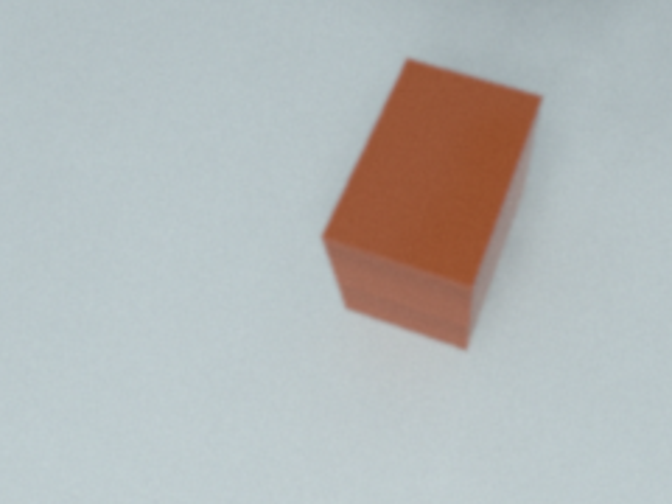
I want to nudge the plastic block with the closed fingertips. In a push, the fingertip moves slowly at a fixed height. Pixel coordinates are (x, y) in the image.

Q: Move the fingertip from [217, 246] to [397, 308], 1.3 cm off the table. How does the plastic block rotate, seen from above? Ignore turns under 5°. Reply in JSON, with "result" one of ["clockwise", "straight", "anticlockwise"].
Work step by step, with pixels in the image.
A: In the image, it goes mostly right.
The center of mass is at [437, 209]. Projected to the push's height, it's at [438, 228].
The push's line passes below the center of mass.
Pushing right, below the center of mass, turns it counterclockwise.
Answer: {"result": "anticlockwise"}
